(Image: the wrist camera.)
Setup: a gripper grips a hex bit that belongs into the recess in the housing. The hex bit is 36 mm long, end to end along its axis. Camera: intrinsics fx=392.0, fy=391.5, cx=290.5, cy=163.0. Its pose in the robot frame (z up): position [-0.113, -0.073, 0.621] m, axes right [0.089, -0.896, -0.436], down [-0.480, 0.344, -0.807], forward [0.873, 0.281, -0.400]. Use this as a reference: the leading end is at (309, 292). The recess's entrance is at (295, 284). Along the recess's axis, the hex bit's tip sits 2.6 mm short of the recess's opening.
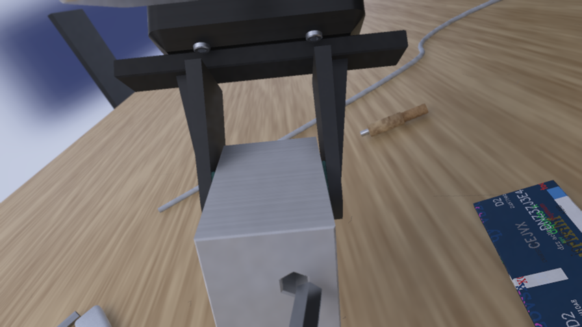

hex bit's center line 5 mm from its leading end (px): (307, 308)
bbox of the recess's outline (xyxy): [281, 273, 308, 295]
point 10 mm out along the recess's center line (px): (296, 319)
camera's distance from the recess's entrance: 9.4 cm
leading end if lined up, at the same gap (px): (295, 293)
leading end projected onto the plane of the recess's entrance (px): (308, 283)
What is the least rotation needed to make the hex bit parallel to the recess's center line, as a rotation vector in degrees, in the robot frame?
[1, -7, 7]
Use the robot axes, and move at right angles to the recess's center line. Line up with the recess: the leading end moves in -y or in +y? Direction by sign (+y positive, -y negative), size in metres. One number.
0.0029
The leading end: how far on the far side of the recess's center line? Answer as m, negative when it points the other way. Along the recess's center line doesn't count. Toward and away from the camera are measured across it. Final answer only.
-0.0001
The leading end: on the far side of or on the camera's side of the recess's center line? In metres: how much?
camera's side, 0.0001 m
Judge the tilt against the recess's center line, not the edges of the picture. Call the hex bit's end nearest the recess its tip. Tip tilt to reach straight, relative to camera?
4.1° toward the camera.
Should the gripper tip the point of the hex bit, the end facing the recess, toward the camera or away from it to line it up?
Toward the camera
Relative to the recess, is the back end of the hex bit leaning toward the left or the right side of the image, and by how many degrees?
Toward the left side, 9.7 degrees
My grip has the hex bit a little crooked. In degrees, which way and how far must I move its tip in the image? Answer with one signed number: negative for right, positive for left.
9.7°
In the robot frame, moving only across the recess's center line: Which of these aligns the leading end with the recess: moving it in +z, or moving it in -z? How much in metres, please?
+z, 0.0011 m
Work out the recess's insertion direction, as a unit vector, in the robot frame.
[0.99, 0.12, 0.01]
